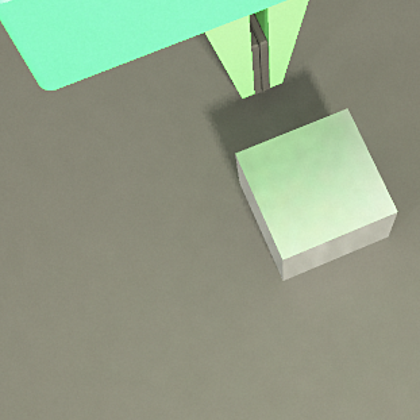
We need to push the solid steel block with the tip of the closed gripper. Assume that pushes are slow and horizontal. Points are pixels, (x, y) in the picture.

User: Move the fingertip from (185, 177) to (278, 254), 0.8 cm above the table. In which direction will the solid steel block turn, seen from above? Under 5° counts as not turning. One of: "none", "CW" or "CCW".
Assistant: CCW
